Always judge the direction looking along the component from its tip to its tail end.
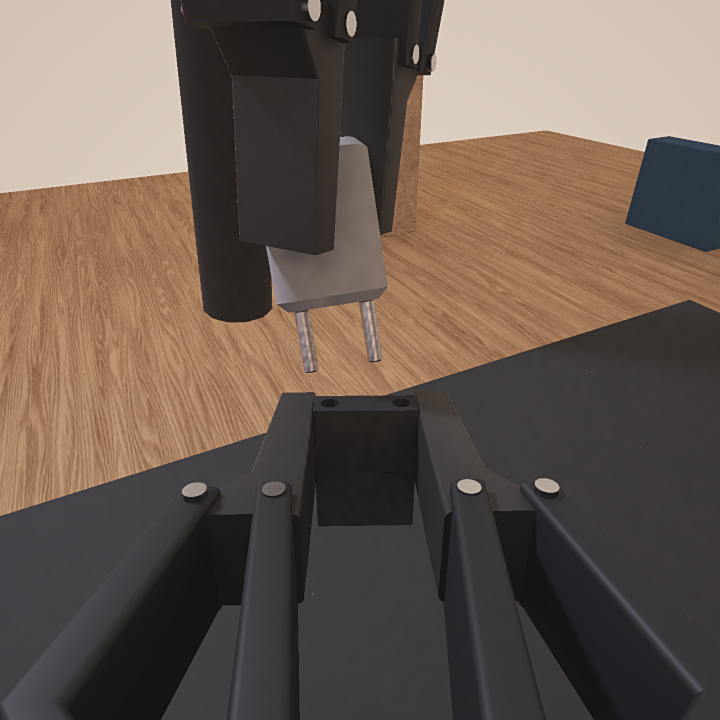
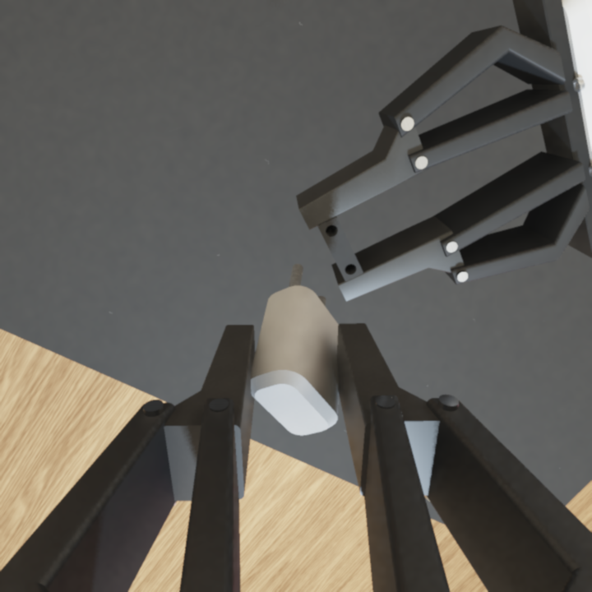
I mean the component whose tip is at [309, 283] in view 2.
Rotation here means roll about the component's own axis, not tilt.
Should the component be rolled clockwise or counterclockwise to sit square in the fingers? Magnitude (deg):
Counterclockwise, 32°
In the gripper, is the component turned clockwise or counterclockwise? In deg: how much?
Clockwise, 32°
